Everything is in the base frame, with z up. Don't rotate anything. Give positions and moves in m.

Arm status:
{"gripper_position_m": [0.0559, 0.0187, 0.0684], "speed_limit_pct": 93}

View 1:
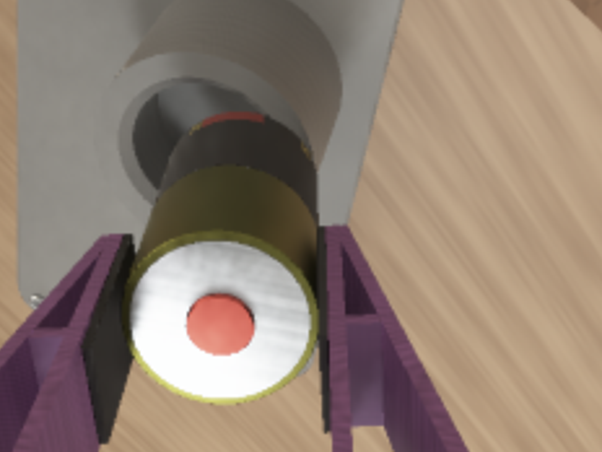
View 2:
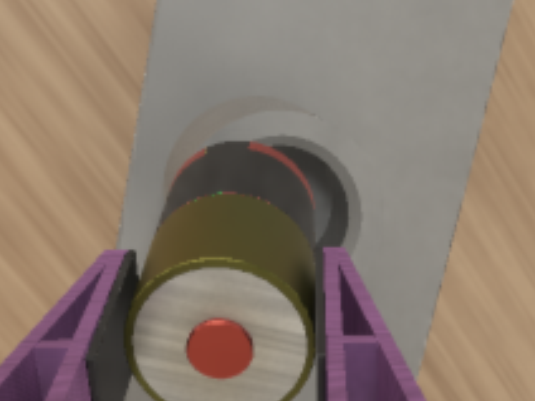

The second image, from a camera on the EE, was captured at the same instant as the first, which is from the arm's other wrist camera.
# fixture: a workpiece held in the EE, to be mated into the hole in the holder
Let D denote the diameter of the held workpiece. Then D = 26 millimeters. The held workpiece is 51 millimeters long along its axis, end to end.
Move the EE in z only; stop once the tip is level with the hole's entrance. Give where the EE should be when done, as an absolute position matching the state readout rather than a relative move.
[0.0559, 0.0187, 0.0651]
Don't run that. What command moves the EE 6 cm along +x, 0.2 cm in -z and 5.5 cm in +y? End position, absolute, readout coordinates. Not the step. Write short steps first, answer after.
Now at [0.0559, 0.0187, 0.0684]
Move by [0.0600, 0.0550, -0.0020]
x: 0.0559 + 0.0600 = 0.1159
y: 0.0187 + 0.0550 = 0.0737
z: 0.0684 - 0.0020 = 0.0664
=> [0.1159, 0.0737, 0.0664]
